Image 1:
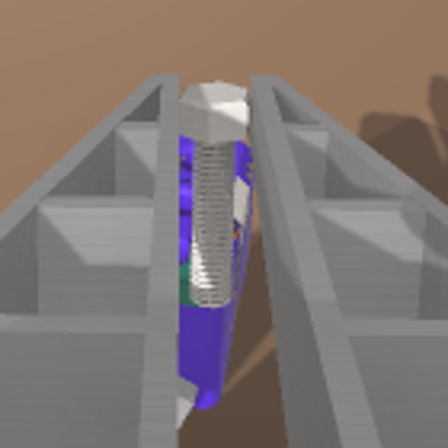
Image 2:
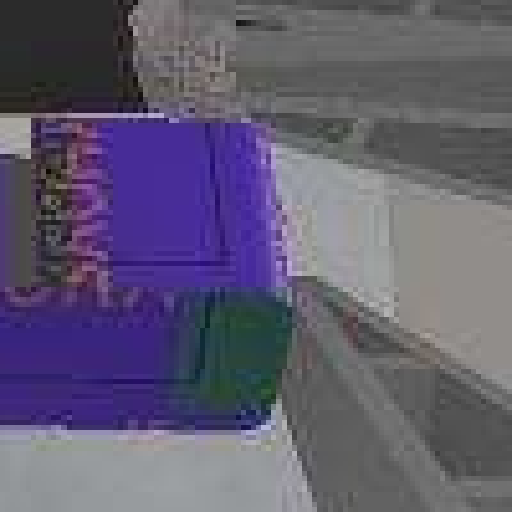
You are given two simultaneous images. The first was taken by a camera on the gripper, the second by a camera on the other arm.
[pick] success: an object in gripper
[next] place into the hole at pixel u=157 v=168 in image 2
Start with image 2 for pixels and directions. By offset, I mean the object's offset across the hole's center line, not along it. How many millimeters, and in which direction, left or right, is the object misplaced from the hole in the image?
8 mm, right
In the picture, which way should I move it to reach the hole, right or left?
left
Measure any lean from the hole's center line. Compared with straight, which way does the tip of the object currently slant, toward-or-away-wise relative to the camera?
Away from the camera
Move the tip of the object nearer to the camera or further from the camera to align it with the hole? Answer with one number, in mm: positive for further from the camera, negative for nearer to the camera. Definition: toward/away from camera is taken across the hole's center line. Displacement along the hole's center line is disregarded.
-10
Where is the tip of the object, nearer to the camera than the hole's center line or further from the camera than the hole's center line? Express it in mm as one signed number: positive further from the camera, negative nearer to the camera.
10
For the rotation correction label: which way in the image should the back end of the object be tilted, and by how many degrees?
Right, 10°
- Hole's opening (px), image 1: x=166, y=250
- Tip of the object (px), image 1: x=211, y=297
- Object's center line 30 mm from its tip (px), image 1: x=215, y=98
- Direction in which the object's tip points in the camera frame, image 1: [-0.01, 0.96, 0.29]
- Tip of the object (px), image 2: x=256, y=229
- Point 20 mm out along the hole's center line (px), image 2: x=145, y=24
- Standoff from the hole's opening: 1 mm
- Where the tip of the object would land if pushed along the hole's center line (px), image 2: x=257, y=234
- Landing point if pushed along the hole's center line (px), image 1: x=210, y=301
